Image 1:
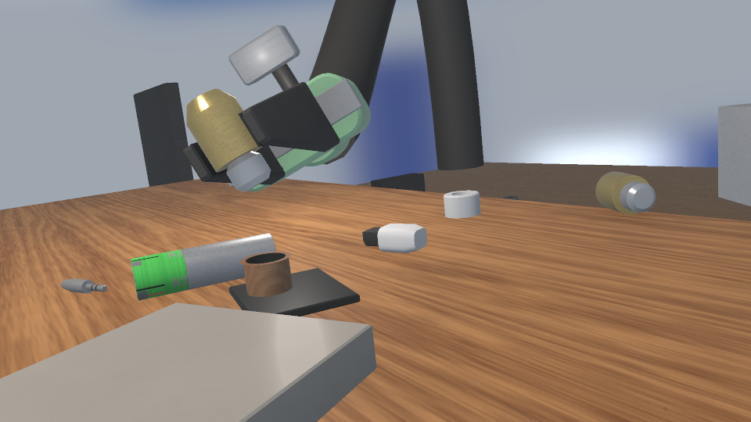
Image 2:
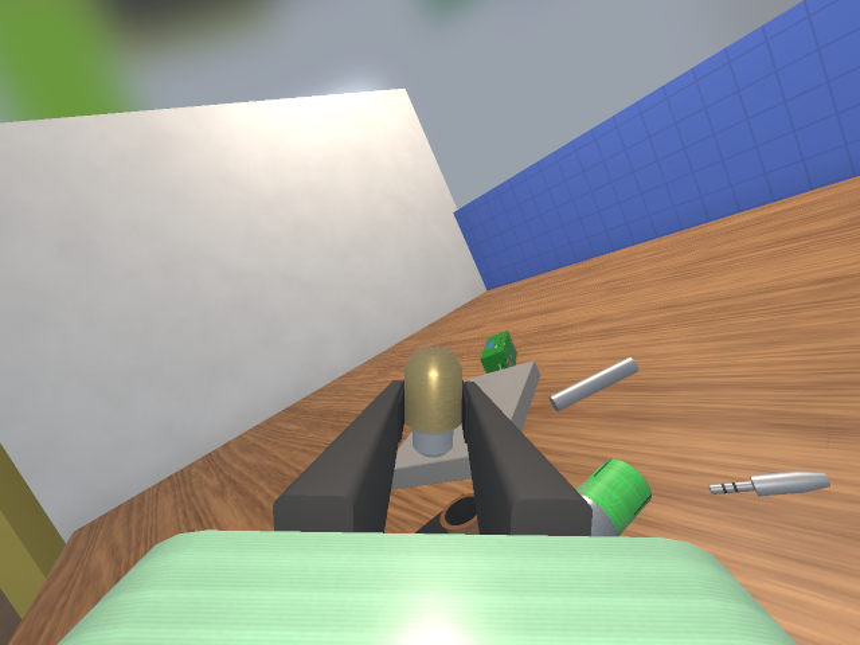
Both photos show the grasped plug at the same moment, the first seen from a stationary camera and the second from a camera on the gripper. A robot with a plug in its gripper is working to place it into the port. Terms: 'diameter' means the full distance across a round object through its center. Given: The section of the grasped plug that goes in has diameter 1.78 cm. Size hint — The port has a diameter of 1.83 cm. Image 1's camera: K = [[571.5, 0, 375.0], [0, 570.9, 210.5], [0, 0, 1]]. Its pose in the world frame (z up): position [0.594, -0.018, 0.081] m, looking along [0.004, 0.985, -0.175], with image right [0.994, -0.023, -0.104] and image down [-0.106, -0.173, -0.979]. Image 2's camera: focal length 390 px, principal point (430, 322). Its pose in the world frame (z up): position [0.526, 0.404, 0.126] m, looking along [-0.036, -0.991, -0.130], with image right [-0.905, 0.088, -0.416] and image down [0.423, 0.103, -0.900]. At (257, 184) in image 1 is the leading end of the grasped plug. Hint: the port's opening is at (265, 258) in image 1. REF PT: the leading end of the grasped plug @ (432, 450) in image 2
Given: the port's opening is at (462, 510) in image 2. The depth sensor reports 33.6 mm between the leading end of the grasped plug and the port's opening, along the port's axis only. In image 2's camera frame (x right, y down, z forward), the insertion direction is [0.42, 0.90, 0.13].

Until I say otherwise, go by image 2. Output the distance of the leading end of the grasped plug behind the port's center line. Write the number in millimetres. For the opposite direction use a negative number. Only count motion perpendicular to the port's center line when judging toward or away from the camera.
-2.8

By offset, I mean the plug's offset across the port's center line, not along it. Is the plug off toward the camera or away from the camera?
toward the camera

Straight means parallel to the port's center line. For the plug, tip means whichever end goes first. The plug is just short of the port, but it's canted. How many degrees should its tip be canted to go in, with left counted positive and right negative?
-24°

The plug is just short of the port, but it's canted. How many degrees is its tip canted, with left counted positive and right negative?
+24°

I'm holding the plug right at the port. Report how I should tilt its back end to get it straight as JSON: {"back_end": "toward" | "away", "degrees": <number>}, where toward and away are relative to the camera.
{"back_end": "away", "degrees": 6}

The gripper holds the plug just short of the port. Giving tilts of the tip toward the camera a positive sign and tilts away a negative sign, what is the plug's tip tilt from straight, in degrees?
-6°
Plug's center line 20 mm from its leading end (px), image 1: (233, 146)
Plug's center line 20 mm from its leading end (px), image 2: (433, 407)
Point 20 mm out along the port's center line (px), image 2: (445, 473)
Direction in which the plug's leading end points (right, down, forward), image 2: [-0.01, 0.99, 0.16]
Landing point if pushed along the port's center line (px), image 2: (463, 514)
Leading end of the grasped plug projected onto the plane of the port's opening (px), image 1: (267, 256)

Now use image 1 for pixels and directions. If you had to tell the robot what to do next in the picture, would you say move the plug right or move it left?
I'd say move it left.

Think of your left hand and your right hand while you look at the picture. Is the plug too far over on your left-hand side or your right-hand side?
It's too far over on the right-hand side.

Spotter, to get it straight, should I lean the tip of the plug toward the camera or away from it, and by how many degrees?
Away from the camera, 9°

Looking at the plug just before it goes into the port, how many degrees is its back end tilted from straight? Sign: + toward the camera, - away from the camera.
-9°
